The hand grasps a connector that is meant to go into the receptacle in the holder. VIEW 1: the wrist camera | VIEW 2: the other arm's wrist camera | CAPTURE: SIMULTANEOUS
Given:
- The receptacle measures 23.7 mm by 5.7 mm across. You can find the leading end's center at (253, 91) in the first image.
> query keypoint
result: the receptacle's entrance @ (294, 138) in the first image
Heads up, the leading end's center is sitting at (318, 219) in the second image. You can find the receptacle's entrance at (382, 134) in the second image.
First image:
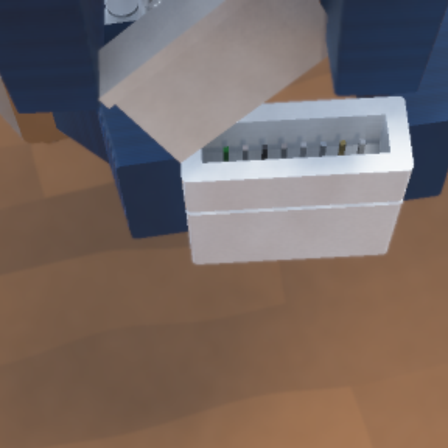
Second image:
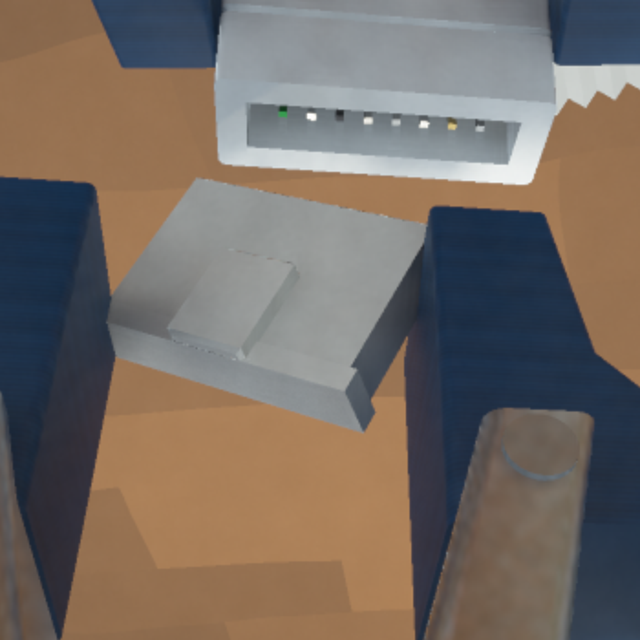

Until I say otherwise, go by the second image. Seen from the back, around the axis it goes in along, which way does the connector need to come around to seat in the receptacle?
Clockwise

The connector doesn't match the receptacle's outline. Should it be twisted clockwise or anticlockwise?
clockwise

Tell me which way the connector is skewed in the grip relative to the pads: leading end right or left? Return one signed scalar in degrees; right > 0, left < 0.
26

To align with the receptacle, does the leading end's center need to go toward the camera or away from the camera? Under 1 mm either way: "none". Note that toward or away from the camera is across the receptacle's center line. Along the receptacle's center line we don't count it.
none

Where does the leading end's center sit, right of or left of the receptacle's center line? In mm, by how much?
left, 5.2 mm

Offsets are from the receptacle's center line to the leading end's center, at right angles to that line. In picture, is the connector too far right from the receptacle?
No

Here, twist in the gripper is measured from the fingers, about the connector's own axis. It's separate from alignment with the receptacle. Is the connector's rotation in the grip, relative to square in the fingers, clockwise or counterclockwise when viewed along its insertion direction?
Counterclockwise

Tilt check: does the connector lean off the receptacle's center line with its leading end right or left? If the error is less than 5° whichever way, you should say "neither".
right

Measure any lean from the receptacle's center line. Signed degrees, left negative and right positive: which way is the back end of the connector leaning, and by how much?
-26°

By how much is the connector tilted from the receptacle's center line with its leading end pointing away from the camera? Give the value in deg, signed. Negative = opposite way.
0

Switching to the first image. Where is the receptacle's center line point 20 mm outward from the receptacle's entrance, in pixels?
(303, 30)

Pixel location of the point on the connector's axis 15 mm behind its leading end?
(190, 16)

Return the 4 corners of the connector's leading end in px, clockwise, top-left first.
(167, 134), (327, 16), (345, 45), (182, 164)

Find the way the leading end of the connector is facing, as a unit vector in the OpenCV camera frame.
[0.45, 0.25, 0.85]

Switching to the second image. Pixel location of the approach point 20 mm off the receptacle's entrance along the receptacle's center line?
(379, 331)

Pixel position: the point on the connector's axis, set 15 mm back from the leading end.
(228, 358)

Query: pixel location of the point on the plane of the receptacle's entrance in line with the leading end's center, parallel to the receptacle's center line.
(322, 128)

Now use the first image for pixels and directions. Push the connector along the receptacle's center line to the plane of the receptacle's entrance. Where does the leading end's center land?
(252, 138)
